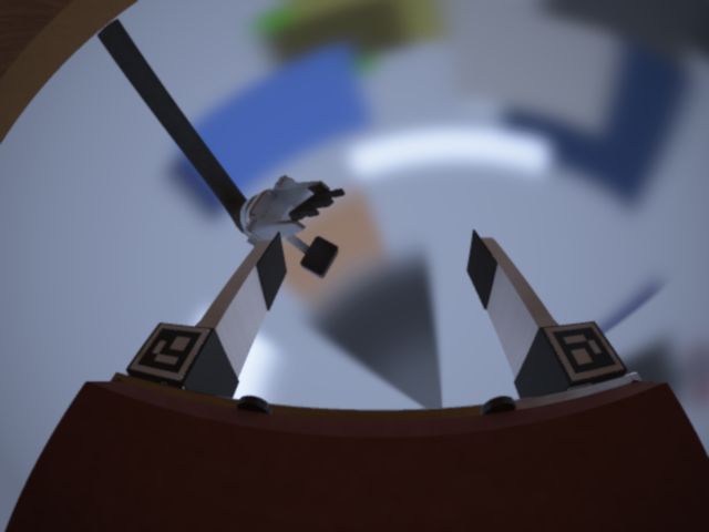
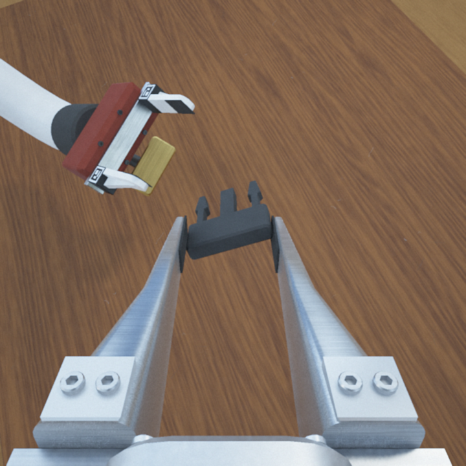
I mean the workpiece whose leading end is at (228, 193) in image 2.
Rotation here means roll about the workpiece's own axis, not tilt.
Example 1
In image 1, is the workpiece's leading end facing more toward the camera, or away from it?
Toward

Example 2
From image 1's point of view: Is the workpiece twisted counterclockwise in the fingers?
No
